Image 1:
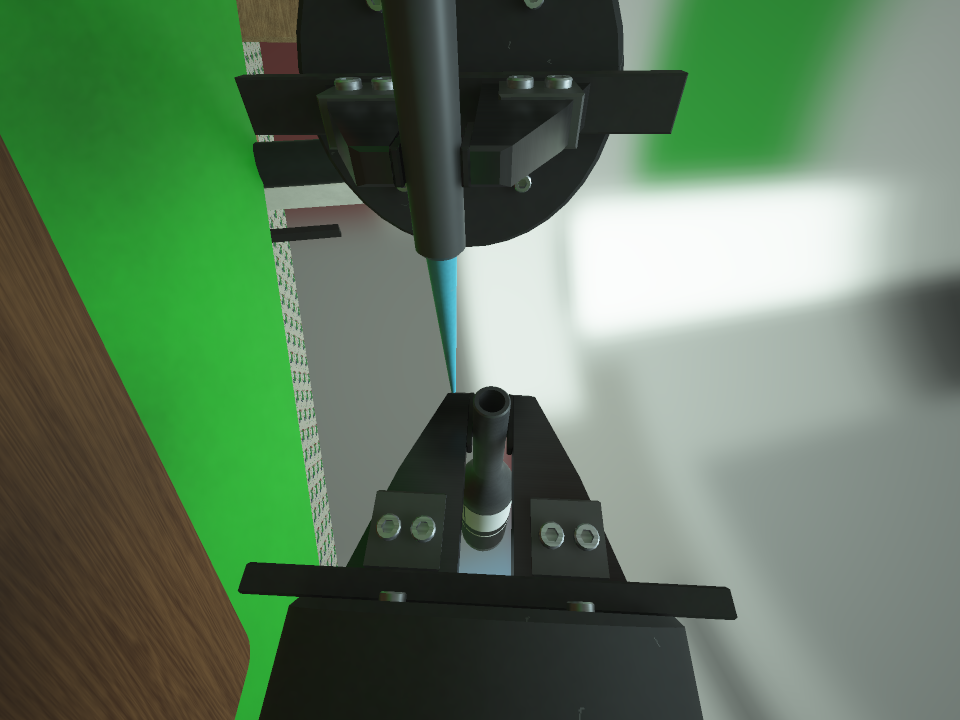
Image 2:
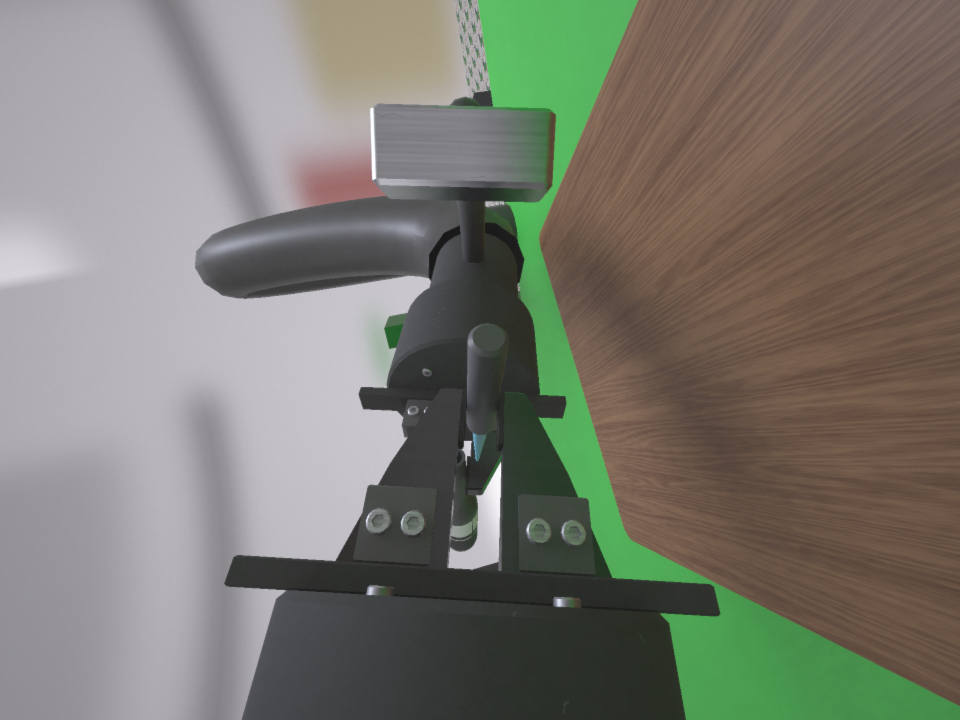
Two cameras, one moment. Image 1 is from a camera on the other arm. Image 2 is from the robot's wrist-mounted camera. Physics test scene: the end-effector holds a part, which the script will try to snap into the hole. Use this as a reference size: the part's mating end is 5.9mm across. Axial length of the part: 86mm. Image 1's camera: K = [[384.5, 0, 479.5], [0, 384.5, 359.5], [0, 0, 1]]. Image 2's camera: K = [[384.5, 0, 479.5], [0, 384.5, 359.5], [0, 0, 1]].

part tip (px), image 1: (453, 391)
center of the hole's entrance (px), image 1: (491, 400)
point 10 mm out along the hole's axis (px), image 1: (493, 377)
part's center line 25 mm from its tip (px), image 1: (446, 310)
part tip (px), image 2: (477, 459)
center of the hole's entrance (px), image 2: (453, 457)
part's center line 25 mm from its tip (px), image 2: (479, 437)
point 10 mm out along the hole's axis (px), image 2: (452, 445)
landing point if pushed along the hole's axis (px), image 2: (477, 461)
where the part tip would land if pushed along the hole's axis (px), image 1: (453, 394)
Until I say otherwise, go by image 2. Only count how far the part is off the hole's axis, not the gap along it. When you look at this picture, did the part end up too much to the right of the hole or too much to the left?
right
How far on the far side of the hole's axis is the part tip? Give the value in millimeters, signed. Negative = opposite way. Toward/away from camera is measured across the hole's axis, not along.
-3
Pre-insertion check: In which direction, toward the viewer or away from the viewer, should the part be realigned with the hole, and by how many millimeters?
Away from the viewer, 3 mm
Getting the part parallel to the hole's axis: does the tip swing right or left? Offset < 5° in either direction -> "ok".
ok
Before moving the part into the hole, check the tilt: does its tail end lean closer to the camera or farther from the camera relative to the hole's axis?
closer
